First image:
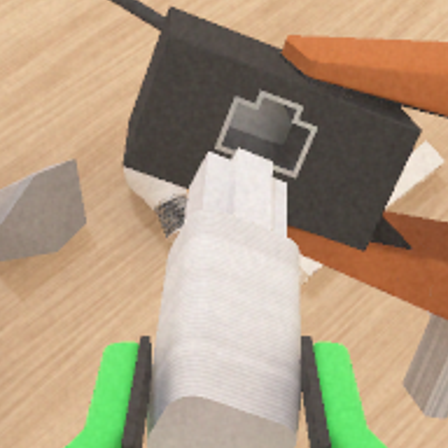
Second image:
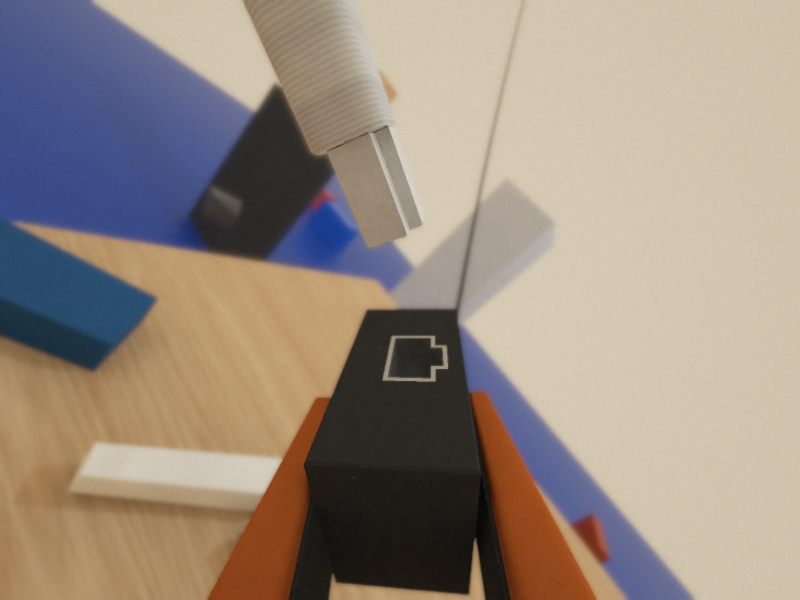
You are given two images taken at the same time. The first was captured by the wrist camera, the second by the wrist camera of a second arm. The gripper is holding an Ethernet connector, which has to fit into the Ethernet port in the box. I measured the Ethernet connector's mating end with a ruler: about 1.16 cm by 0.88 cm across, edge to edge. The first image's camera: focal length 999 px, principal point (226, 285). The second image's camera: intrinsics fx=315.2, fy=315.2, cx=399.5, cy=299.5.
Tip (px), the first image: (238, 184)
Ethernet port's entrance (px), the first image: (266, 137)
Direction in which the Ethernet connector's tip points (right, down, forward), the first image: [0.05, -0.65, 0.76]
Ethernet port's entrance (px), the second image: (411, 356)
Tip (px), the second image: (393, 232)
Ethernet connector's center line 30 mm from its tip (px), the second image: (311, 21)
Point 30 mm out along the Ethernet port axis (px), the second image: (404, 184)
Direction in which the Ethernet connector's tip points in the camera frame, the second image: [0.36, 0.85, 0.40]
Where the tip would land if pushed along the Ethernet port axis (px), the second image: (399, 340)
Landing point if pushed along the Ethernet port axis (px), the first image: (229, 141)

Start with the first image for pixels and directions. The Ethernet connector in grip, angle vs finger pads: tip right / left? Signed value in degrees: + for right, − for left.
3

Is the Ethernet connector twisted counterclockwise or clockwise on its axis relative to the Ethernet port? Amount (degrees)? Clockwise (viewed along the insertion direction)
Clockwise, 3°

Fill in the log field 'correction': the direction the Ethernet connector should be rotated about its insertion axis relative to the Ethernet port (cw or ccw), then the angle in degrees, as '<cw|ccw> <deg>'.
ccw 3

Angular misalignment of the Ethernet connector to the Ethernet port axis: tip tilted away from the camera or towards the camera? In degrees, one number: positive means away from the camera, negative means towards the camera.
-15

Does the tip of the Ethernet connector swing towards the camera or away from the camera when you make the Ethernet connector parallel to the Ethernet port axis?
Away

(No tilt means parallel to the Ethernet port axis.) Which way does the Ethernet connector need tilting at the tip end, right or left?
Left
